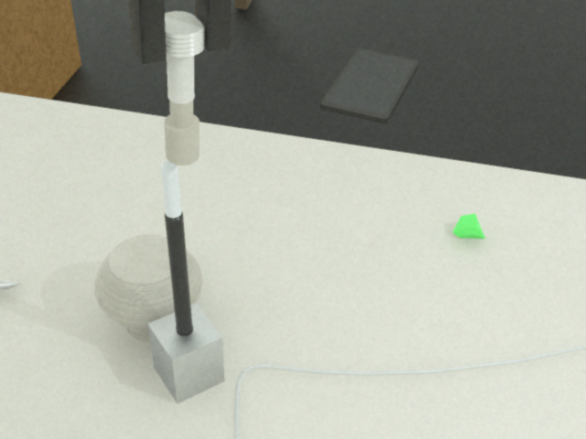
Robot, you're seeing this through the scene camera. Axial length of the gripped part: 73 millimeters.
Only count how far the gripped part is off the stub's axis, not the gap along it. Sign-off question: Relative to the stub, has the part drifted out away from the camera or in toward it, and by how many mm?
In toward the camera, 6.9 mm

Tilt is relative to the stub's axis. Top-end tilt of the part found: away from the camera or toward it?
The top end is tilted 2.6° toward the camera.

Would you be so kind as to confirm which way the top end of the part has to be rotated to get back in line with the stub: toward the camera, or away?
Away

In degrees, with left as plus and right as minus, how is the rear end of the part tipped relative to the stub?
-2.5°

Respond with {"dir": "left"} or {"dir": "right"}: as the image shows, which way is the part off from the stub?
{"dir": "right"}

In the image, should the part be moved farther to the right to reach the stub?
No

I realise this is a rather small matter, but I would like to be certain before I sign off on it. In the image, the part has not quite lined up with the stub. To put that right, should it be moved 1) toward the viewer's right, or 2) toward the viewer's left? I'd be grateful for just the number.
2
